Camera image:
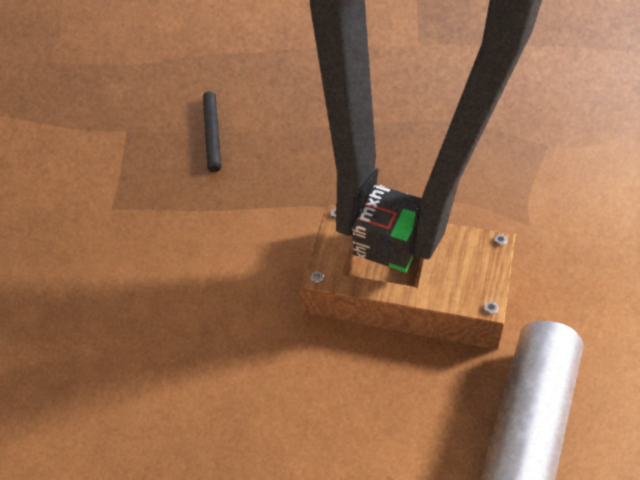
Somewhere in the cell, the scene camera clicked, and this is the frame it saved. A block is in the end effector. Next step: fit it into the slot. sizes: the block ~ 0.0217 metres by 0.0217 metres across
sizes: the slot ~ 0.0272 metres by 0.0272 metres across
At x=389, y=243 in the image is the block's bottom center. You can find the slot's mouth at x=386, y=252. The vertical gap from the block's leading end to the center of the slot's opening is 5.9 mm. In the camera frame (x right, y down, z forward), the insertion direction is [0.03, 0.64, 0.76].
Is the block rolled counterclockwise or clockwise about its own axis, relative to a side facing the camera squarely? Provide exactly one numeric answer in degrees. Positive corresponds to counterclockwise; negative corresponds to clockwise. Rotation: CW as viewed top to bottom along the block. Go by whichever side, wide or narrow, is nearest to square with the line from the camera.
-20
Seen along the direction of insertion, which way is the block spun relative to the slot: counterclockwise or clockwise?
It's spun clockwise.
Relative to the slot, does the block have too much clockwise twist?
Yes.
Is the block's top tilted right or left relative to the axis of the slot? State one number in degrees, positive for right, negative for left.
-1
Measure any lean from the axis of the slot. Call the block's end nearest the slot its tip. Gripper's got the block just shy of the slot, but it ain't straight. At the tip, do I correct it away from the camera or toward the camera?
Toward
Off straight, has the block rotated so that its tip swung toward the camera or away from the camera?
Away from the camera
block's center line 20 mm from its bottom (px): x=390, y=212
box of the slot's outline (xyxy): [345, 221, 426, 284]
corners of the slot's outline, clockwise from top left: x=360, y=221, x=426, y=232, x=414, y=284, x=345, y=272
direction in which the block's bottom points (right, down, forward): [0.05, 0.58, 0.82]
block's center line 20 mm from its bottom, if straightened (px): x=391, y=209
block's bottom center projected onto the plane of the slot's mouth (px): x=389, y=252
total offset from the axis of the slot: 1 mm
